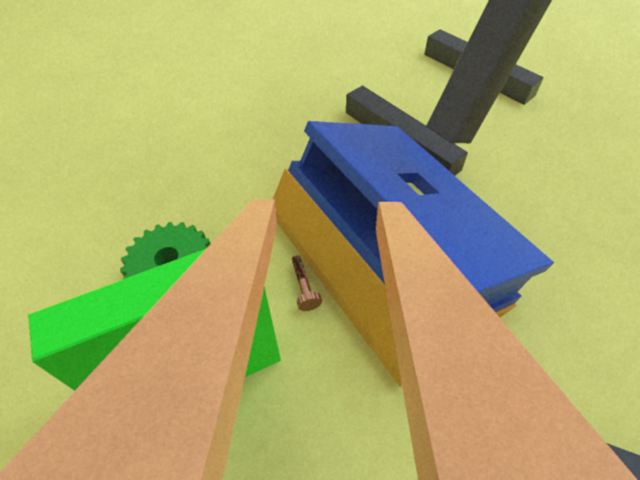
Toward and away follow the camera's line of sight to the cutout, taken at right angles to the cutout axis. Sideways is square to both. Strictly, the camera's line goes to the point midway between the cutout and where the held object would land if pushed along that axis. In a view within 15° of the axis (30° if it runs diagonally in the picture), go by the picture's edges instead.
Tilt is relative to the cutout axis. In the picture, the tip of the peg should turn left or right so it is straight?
left
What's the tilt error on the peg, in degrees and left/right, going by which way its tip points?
4.0° right
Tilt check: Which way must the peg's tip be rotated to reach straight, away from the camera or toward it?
The tip must be rotated 3.0° away from the camera.
